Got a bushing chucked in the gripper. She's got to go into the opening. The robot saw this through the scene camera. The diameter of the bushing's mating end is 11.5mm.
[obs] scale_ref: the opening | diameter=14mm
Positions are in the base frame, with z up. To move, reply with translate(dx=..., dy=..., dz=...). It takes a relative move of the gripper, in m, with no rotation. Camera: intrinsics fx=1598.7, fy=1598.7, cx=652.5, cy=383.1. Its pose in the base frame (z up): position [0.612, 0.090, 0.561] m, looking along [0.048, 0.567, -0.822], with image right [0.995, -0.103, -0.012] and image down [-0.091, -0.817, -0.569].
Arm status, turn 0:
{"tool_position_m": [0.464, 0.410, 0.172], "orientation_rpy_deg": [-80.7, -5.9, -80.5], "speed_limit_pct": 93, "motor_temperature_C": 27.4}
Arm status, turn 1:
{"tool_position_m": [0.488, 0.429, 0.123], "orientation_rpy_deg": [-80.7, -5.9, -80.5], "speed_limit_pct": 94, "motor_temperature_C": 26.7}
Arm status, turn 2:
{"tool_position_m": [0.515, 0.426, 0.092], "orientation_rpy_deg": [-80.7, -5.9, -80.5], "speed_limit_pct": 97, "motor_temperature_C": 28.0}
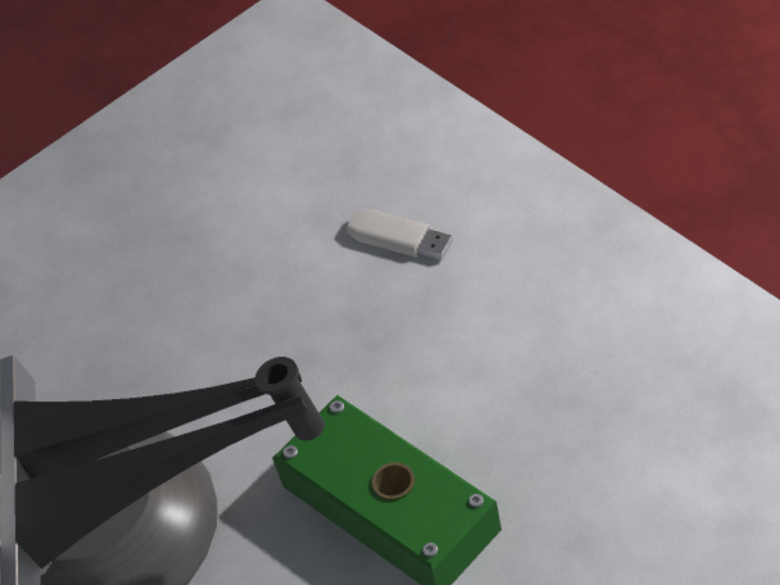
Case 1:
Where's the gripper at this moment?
[0.515, 0.426, 0.092]
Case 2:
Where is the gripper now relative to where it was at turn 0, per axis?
[0.051, 0.016, -0.080]
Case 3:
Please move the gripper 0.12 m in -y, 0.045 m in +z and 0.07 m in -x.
translate(dx=-0.070, dy=-0.120, dz=0.045)
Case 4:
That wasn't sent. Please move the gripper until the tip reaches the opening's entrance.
translate(dx=0.024, dy=0.002, dz=-0.044)
